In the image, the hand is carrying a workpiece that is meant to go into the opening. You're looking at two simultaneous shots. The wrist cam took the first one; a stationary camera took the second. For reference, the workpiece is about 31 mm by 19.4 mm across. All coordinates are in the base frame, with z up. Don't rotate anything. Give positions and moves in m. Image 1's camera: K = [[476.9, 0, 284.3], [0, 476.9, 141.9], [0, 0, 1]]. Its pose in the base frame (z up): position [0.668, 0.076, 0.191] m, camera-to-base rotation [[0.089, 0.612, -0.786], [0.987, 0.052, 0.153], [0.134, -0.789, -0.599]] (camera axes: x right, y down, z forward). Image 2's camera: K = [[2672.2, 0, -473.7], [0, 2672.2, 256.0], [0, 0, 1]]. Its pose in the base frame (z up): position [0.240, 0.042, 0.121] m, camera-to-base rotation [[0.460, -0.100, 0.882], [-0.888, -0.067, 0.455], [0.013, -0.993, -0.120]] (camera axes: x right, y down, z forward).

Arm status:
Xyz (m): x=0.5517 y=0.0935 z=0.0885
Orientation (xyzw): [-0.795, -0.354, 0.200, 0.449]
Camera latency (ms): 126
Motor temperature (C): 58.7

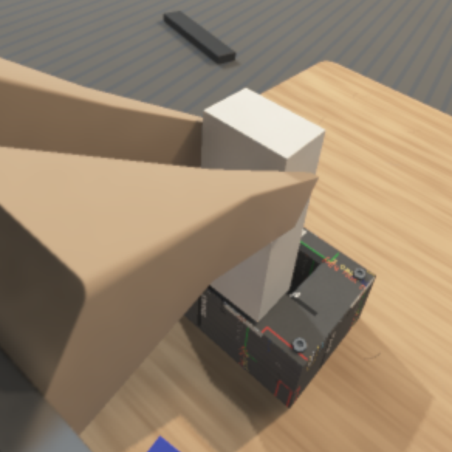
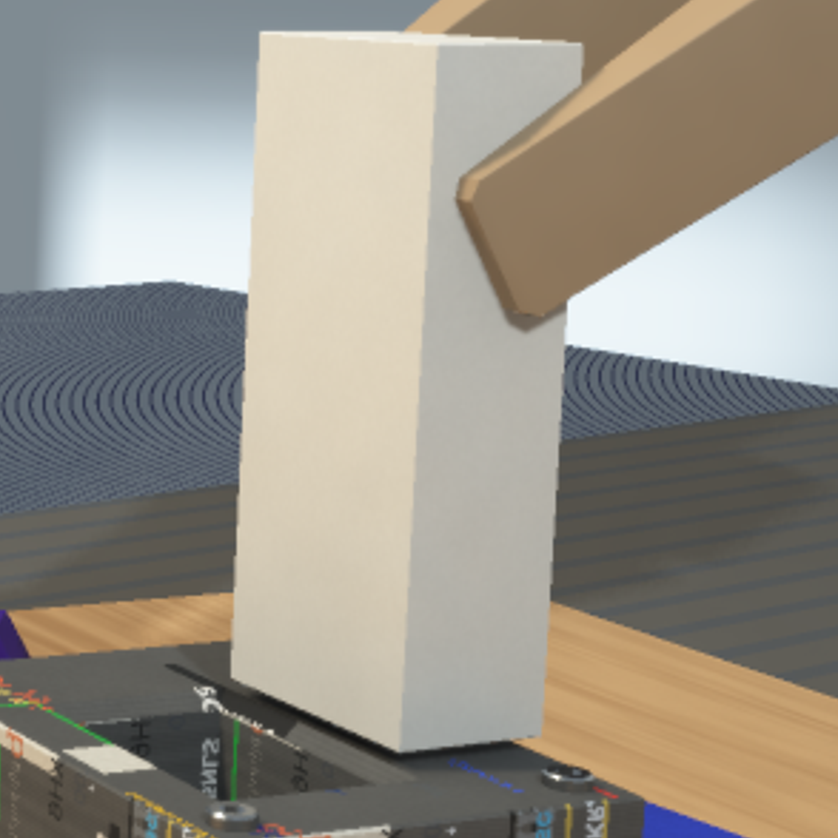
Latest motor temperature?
58.7 C
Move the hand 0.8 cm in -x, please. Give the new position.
x=0.5437 y=0.0935 z=0.0885
